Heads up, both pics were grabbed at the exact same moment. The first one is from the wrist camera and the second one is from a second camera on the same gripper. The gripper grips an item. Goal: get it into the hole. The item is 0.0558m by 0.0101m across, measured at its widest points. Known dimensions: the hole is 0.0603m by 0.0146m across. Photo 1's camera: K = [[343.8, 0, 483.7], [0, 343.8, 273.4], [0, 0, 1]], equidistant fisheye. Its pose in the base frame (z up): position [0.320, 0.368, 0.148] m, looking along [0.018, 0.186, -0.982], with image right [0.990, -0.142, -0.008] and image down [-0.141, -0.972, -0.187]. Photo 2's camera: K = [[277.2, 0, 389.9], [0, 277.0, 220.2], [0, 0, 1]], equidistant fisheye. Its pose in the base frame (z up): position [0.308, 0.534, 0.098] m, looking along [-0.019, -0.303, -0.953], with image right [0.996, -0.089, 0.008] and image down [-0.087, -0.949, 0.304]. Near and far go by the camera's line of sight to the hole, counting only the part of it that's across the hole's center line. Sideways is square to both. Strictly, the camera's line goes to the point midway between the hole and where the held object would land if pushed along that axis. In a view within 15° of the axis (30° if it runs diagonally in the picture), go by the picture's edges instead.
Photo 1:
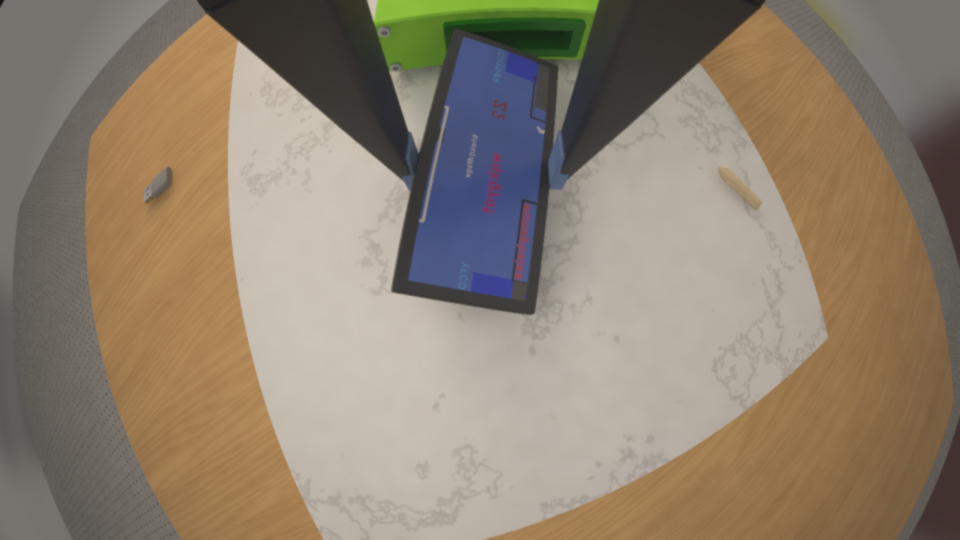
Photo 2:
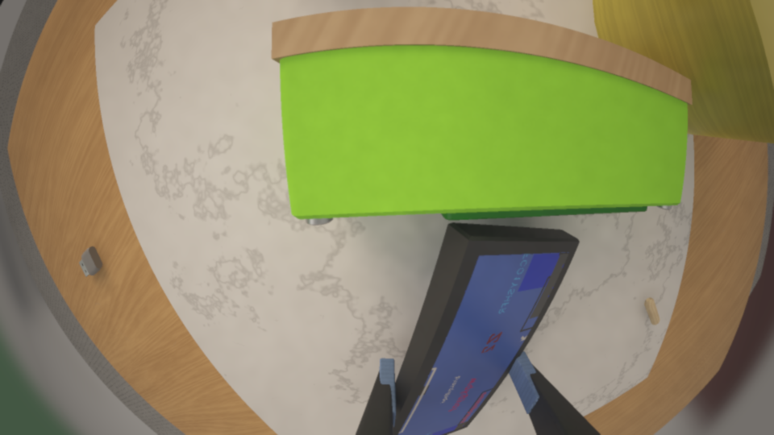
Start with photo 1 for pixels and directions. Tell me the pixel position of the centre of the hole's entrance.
(515,40)
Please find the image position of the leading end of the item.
(505,51)
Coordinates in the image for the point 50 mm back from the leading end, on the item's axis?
(491,129)
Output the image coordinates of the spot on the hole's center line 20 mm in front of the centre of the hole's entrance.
(521,65)
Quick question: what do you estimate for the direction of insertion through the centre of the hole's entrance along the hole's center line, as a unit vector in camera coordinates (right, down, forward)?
[-0.09, -0.98, 0.19]
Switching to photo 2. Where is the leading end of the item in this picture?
(528,232)
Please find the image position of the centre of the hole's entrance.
(547,202)
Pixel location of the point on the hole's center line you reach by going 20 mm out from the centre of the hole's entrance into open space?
(539,261)
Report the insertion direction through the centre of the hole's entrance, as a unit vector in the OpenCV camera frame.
[-0.04, -0.95, -0.30]
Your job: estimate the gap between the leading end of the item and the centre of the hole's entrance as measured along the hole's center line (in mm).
9.1 mm
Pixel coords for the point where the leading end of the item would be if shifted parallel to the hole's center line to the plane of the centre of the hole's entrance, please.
(531,203)
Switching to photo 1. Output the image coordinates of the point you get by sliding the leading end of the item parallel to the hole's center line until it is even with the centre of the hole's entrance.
(502,40)
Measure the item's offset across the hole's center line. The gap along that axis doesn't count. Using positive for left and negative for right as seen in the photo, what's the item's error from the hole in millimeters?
+6.3 mm
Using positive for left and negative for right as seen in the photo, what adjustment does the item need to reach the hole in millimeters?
-6.3 mm
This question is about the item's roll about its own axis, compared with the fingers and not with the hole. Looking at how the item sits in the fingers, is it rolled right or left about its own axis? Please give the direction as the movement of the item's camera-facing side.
right
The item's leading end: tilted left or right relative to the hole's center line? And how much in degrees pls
right, 14°
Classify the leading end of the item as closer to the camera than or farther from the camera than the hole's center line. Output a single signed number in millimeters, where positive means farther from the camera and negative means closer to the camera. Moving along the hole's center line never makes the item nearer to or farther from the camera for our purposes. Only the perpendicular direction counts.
-1.7
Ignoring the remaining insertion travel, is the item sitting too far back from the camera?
No.
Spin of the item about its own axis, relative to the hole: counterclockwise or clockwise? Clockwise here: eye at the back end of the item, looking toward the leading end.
clockwise
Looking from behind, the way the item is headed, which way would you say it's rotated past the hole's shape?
Clockwise.
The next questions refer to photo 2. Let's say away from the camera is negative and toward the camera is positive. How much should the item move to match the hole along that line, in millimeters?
-3.8 mm
